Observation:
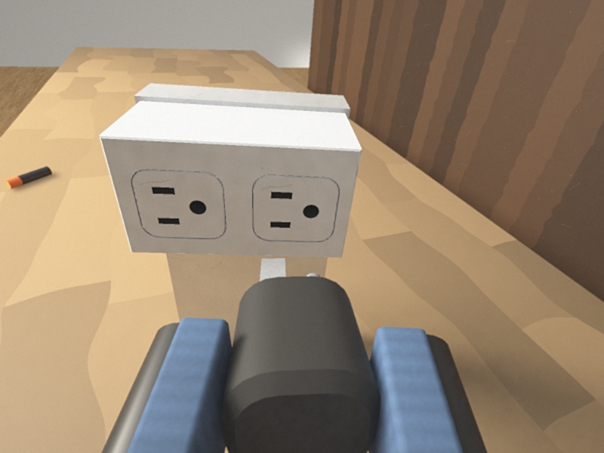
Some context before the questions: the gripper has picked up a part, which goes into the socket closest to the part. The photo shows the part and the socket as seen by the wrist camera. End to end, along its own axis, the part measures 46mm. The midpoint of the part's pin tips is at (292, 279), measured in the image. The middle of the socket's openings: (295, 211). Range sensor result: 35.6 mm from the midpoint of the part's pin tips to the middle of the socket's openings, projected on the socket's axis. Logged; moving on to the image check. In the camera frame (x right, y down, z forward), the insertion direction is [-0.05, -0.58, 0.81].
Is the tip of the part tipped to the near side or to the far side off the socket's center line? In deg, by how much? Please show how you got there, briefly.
If it were straight, the part would be seen about 44° from end-on
It's seen about 33° from end-on
Its back end leans 44 - 33 = 11° to the near side, so its tip points to the far side
Answer: 11° to the far side

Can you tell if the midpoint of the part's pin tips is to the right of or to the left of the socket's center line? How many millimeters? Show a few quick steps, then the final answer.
Tip at (292, 279), socket at (295, 211)
Gap along the axis ≈ 35.6 mm
Pushed straight in, it lands at (289, 211)
Its miss has a component of 5.1 px left
Scale that way ≈ 2.74 px/mm
Offset = 5.1 / 2.74 = 1.9 mm
Answer: 1.9 mm left
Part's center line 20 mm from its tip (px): (295, 327)
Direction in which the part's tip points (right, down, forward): [-0.06, -0.41, 0.91]
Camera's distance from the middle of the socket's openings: 12.6 cm
